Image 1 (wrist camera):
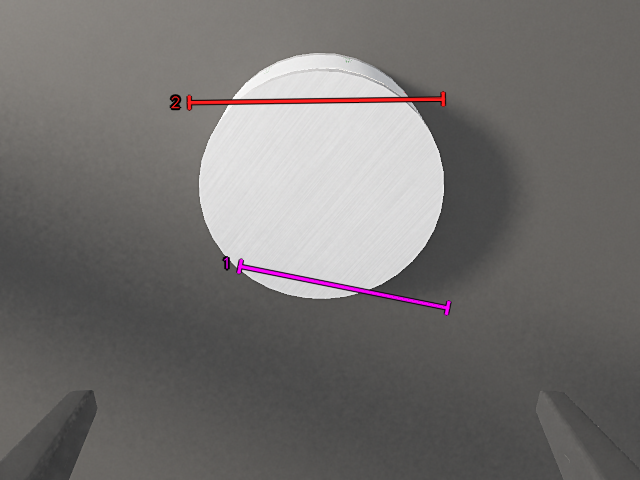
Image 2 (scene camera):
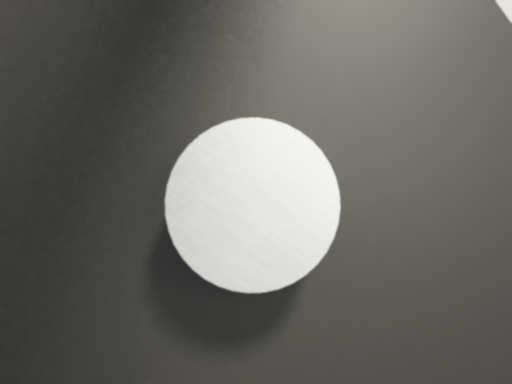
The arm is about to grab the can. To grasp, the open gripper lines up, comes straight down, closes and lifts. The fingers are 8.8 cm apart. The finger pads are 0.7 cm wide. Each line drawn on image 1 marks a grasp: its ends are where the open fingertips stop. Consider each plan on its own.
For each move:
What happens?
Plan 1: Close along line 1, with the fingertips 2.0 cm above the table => A finger catches its edge, and pushes it aside.
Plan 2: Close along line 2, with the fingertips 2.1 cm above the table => It slips out as the fingers close.
